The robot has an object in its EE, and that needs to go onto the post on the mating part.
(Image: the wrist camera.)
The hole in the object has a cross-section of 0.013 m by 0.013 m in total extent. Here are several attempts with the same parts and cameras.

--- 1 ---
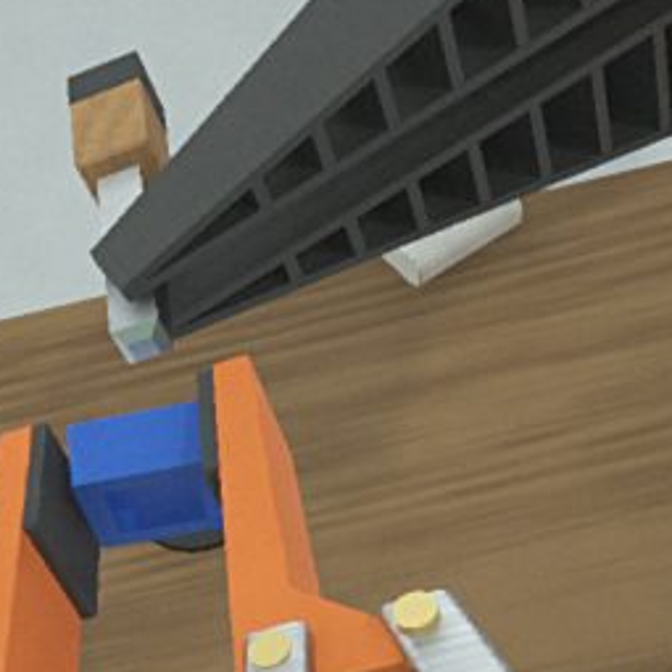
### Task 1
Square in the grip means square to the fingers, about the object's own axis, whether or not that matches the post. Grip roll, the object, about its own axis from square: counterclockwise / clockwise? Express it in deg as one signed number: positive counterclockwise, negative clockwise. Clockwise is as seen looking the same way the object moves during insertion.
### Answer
-10
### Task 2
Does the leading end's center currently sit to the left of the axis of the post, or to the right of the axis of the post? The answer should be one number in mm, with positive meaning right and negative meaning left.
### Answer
-1
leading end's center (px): (148, 446)
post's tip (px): (143, 349)
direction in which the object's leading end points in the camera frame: [-0.11, -0.85, 0.51]

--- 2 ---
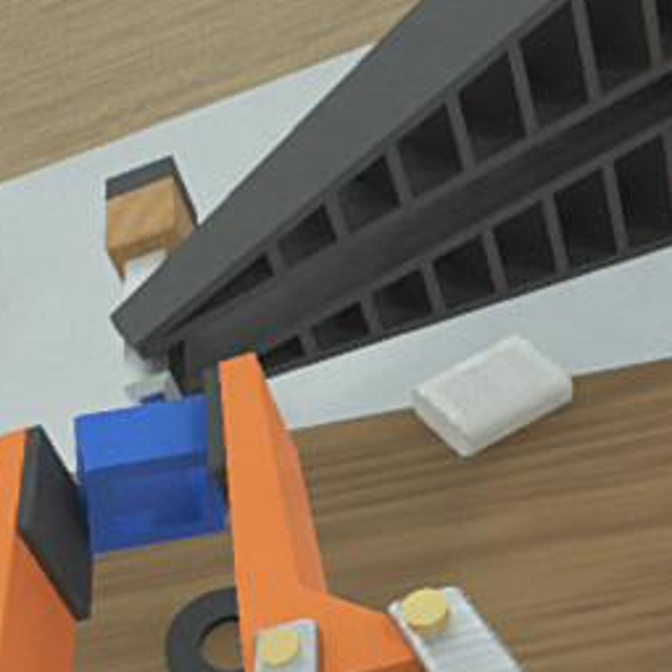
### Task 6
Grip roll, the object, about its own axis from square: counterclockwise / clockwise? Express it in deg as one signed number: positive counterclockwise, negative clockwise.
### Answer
-22
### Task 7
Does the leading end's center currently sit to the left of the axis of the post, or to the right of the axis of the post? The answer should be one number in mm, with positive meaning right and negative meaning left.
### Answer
-2
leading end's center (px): (143, 448)
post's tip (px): (155, 404)
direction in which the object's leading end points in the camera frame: [-0.21, -0.76, 0.62]

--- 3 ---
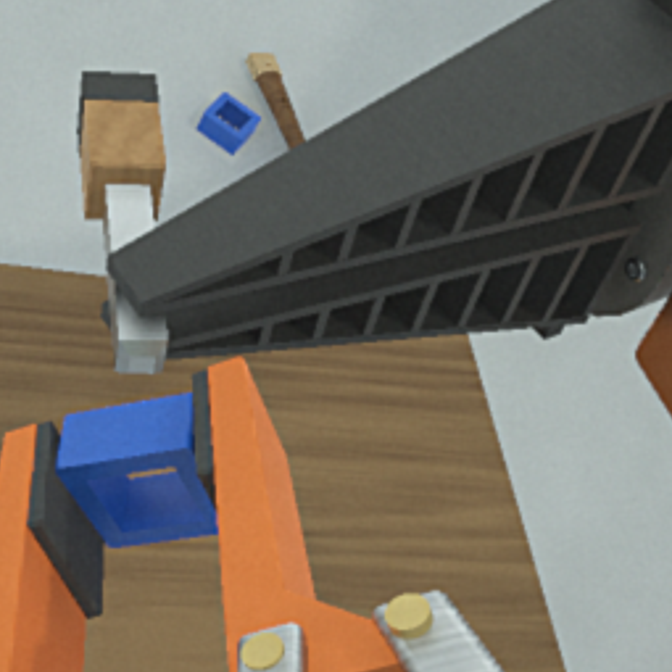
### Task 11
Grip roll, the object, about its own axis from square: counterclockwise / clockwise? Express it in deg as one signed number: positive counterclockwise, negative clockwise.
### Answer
0
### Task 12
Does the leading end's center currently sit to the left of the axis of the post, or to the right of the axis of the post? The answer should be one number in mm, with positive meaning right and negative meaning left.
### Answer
1
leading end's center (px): (153, 445)
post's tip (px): (141, 365)
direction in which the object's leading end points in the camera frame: [0.10, -0.78, 0.61]

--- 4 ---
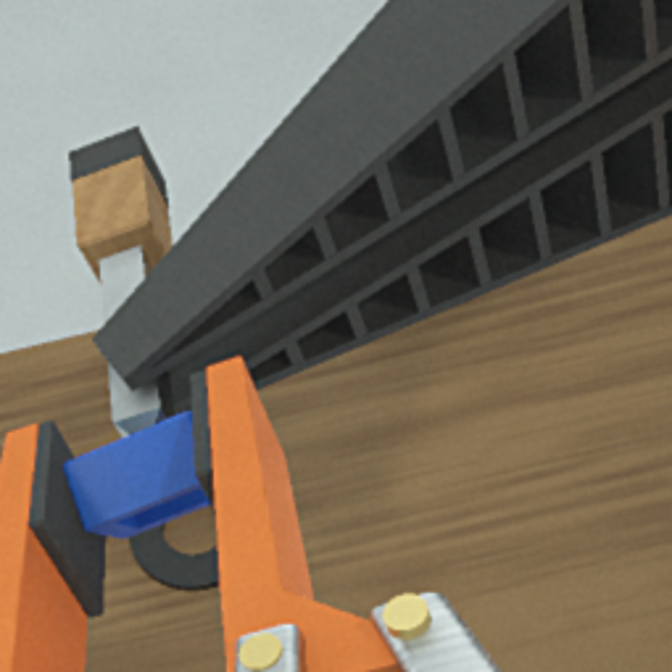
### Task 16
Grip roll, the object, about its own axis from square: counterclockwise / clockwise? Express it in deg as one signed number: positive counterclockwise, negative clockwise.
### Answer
-1
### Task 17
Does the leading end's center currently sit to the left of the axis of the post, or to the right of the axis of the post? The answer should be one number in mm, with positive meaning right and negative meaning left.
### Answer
0
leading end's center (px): (144, 446)
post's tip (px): (146, 438)
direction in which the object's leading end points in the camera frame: [-0.33, -0.92, 0.22]

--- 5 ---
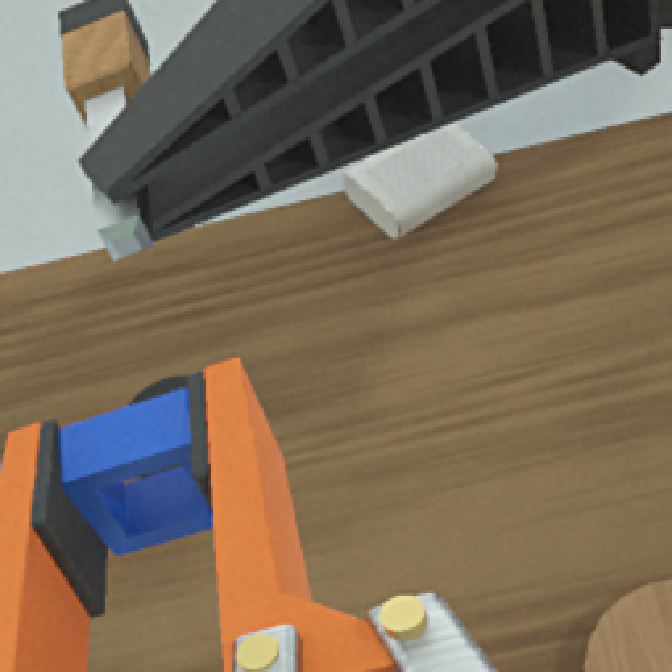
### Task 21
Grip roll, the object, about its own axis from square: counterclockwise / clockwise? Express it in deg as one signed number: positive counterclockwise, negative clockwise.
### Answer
0
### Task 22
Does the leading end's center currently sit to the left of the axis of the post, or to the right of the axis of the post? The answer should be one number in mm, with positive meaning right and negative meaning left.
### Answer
0
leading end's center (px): (148, 447)
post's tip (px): (126, 245)
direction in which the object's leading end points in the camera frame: [-0.08, -0.78, 0.63]

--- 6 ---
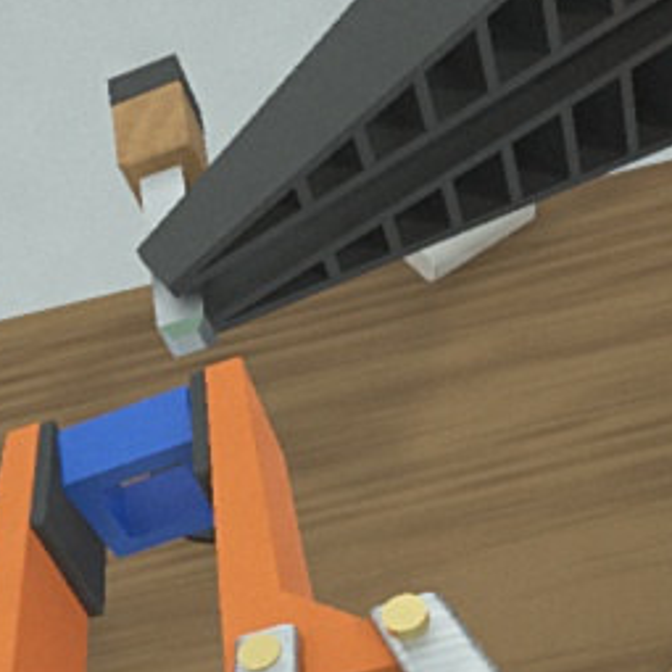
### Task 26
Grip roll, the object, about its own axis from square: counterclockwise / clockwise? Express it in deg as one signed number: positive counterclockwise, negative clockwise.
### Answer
0
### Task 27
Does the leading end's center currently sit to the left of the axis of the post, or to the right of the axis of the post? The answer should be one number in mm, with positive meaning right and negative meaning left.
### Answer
-8
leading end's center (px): (146, 447)
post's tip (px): (190, 343)
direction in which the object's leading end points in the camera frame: [-0.13, -0.76, 0.64]

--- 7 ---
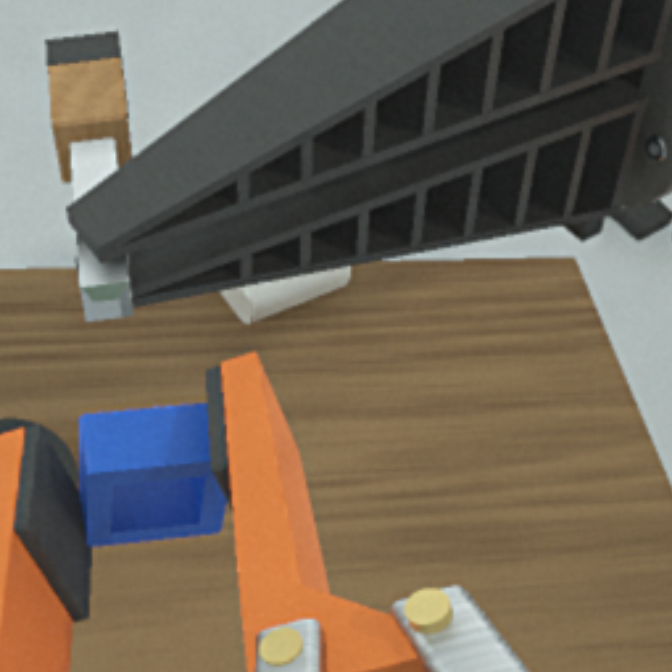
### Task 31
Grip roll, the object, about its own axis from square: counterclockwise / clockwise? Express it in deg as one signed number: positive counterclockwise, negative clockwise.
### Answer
-24
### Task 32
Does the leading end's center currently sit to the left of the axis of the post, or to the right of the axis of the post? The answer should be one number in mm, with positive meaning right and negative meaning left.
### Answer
4
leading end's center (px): (147, 447)
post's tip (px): (107, 309)
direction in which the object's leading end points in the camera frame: [-0.15, -0.82, 0.55]
